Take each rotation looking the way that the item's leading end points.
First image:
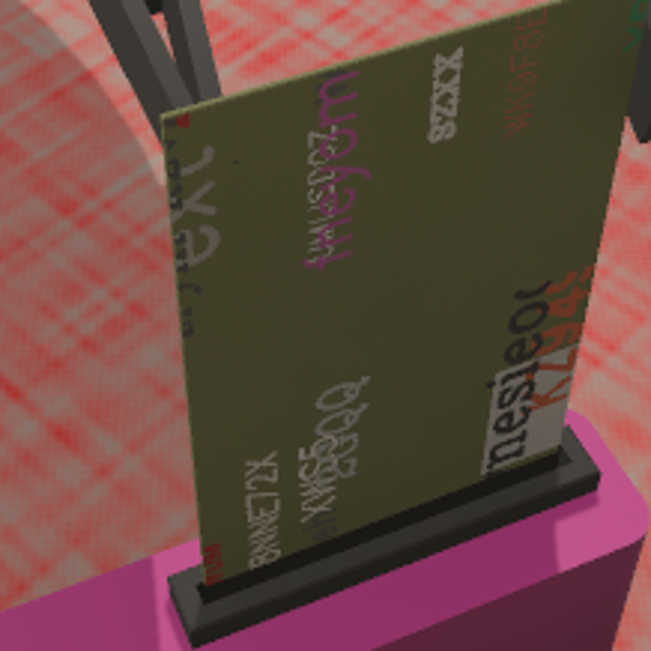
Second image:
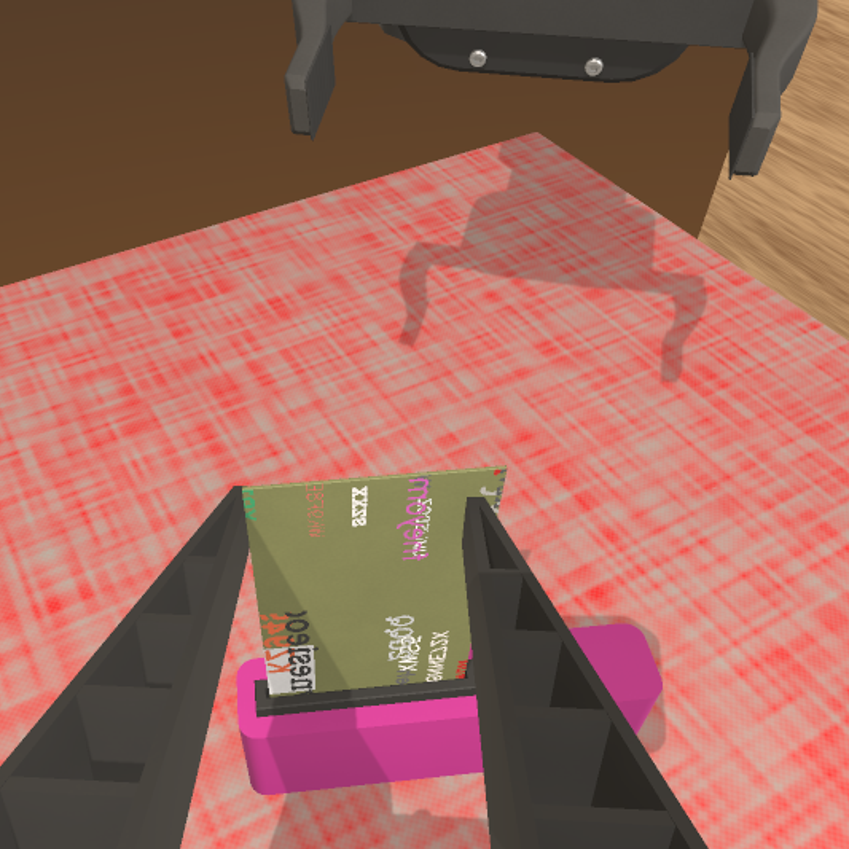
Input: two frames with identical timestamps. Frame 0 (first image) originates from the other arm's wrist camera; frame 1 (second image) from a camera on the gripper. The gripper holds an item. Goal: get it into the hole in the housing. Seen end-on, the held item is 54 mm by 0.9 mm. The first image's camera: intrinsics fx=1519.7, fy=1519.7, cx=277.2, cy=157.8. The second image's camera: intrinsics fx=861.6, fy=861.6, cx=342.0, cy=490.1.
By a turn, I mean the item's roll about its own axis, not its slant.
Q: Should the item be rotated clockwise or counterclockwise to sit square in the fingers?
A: Clockwise
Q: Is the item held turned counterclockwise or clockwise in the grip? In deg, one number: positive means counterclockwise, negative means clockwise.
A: 9
